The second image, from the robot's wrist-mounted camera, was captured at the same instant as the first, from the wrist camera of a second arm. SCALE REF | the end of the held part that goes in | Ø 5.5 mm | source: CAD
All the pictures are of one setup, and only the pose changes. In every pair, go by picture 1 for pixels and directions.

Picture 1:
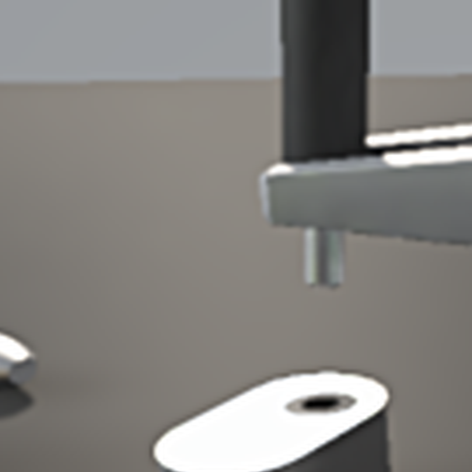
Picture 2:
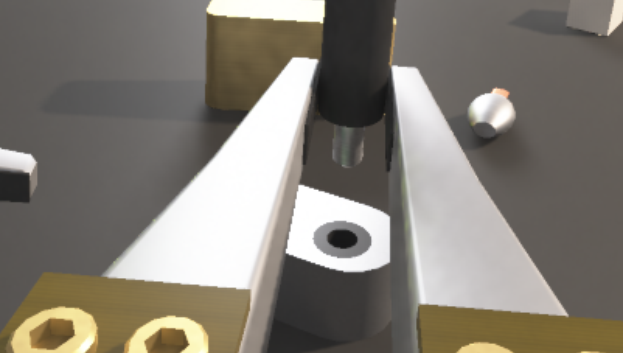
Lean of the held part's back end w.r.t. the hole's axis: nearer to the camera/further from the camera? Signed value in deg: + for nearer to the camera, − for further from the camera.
1.9
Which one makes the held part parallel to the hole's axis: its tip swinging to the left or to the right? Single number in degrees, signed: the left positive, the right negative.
-5.0
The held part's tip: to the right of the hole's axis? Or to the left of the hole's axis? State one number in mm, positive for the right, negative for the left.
2.1
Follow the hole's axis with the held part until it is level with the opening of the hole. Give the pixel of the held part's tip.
(335, 405)

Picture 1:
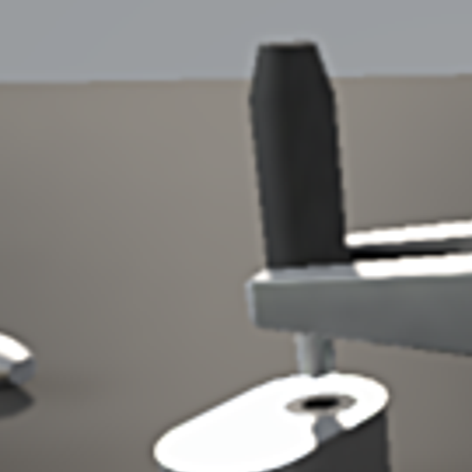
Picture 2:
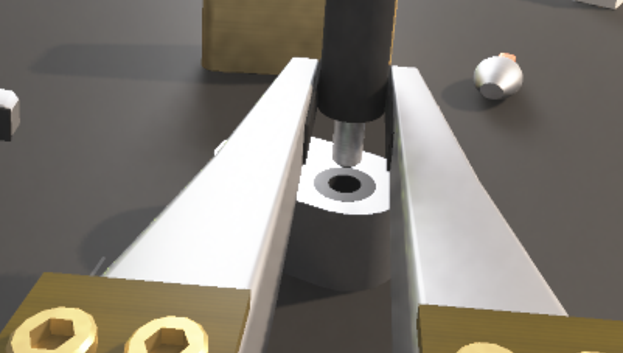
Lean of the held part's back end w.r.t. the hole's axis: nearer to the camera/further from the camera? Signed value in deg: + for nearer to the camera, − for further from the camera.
0.0
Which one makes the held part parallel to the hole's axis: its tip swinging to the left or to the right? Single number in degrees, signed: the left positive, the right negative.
0.0
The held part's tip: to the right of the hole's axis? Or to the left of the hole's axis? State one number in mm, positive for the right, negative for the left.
0.0
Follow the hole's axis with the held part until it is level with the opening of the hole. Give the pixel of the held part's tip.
(321, 404)

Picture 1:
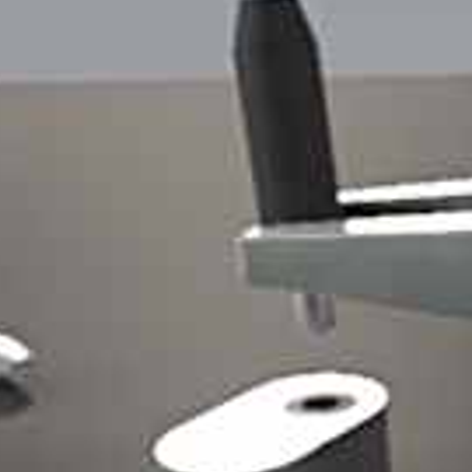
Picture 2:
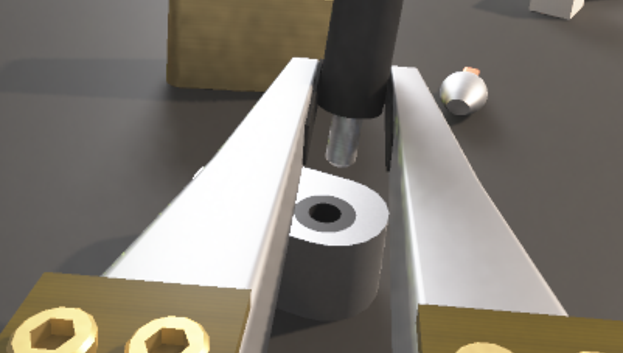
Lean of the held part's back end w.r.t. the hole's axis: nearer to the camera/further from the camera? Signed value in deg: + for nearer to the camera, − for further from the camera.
-4.7
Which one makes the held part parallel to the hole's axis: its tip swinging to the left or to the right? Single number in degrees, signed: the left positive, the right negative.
3.1
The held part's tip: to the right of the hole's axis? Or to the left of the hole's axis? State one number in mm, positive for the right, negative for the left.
0.5
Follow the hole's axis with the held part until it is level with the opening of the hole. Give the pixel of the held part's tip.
(324, 400)

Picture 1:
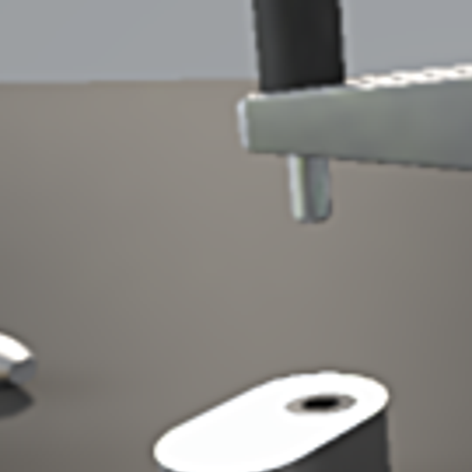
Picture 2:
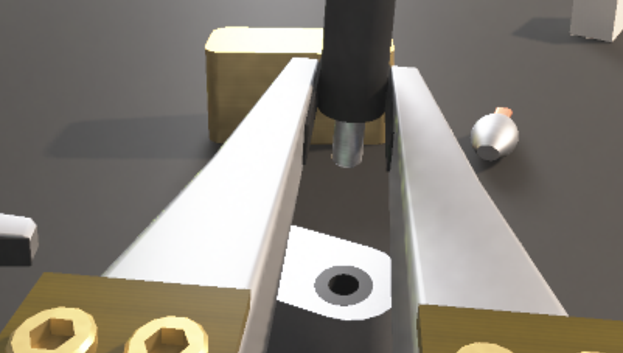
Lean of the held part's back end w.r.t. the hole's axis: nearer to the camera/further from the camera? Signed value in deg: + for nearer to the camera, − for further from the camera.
-3.0
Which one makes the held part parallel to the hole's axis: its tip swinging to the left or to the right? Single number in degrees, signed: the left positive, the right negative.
-1.0
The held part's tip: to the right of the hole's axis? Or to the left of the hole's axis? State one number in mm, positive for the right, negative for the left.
1.3
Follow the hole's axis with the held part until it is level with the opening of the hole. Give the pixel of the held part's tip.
(329, 404)

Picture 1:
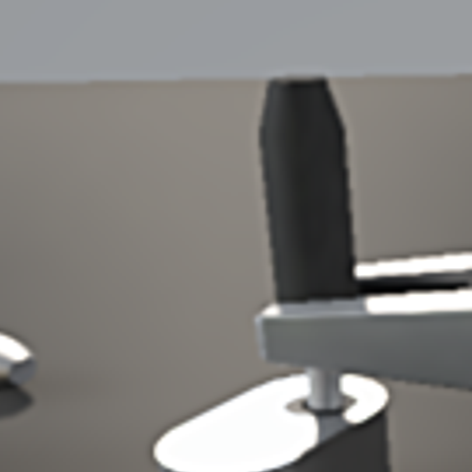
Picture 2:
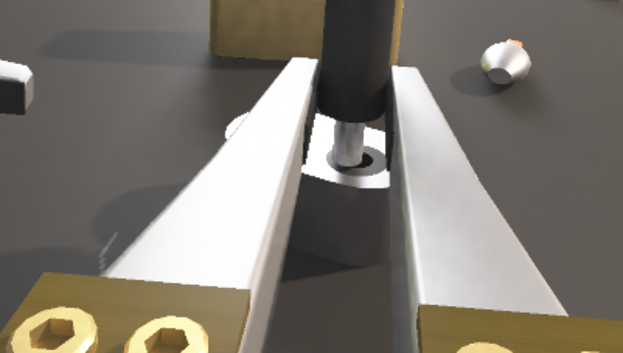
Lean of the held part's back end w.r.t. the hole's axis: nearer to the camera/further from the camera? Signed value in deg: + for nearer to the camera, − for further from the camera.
0.0
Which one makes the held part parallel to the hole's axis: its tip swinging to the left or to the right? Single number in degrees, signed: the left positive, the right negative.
0.0
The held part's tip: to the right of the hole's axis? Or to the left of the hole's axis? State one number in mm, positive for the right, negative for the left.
0.9
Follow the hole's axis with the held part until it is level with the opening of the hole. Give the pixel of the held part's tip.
(327, 408)
